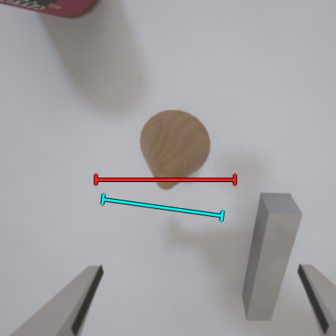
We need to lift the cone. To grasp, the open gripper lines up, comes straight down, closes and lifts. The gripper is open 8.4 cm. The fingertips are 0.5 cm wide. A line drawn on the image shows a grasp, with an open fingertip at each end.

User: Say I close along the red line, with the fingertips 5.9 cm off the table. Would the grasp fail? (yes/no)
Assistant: no
